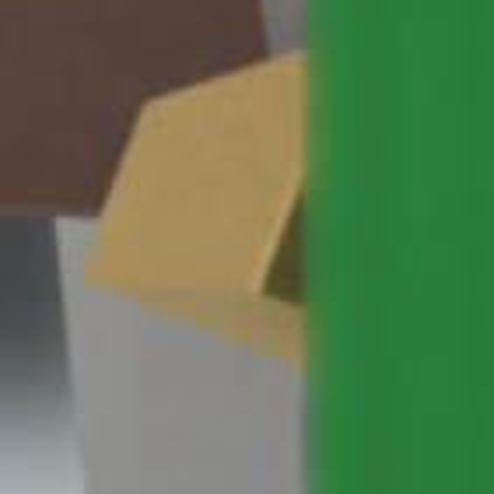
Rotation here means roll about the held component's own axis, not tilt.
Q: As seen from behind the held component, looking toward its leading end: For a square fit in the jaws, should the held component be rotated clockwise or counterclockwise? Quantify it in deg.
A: counterclockwise, 22 degrees

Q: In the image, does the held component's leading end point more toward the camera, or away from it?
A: away

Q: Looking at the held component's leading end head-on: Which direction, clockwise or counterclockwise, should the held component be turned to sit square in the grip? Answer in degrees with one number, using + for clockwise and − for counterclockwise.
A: 22
